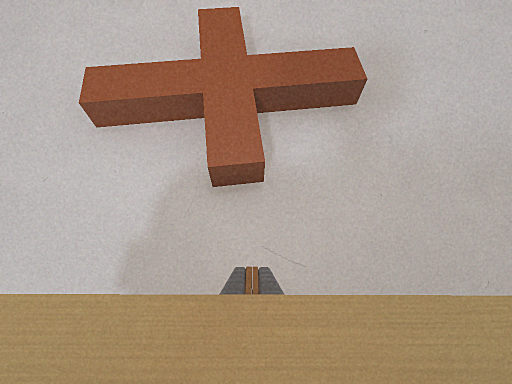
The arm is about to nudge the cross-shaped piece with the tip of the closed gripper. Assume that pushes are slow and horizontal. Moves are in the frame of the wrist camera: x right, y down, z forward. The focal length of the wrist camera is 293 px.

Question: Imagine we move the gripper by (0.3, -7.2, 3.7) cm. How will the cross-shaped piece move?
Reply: It slides, and turns counterclockwise by about 10° (seen from above).
